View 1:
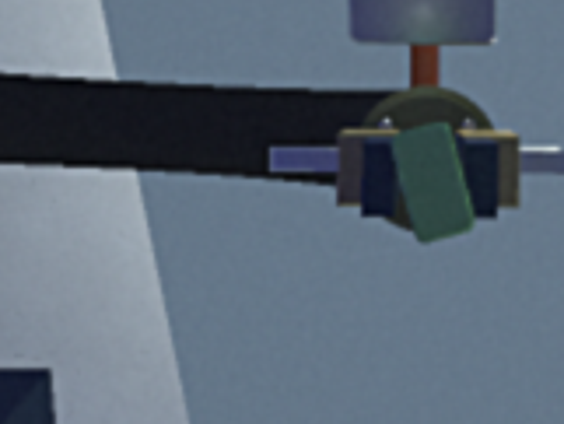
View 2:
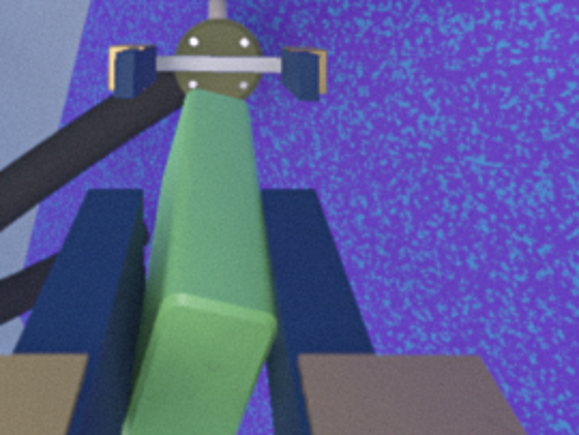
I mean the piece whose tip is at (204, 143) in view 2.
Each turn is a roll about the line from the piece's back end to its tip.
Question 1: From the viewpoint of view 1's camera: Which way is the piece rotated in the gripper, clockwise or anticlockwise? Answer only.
Anticlockwise

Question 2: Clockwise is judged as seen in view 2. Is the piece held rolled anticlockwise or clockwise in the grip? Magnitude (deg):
16° clockwise

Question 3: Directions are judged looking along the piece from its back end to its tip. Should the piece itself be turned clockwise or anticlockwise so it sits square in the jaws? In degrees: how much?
16° anticlockwise
